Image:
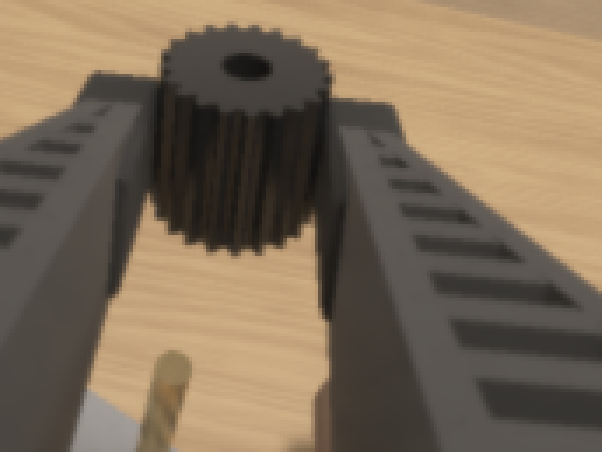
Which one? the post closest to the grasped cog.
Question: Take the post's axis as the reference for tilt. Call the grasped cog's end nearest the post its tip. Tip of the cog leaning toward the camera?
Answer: Yes
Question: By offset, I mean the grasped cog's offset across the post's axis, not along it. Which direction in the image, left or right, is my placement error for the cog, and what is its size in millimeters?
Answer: Right, 2 mm
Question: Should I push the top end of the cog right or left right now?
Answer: Right
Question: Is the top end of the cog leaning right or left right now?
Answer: Left
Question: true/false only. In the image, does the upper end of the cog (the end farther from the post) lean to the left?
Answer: true
